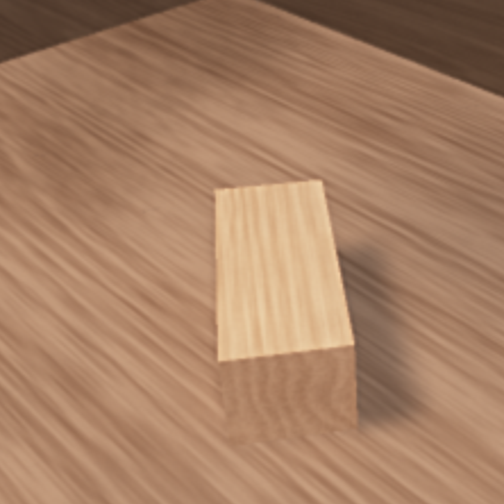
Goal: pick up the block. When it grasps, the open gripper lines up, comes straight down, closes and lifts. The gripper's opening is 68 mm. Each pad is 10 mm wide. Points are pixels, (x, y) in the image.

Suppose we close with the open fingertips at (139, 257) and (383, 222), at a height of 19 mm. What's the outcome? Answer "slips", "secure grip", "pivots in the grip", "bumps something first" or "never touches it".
secure grip
